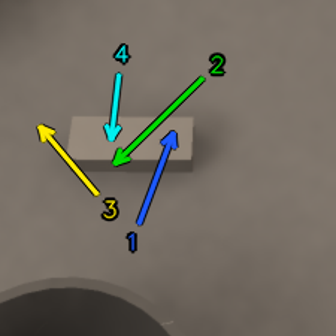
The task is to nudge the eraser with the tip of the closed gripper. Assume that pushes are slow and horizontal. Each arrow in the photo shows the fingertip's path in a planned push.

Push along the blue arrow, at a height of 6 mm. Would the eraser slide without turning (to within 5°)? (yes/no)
no
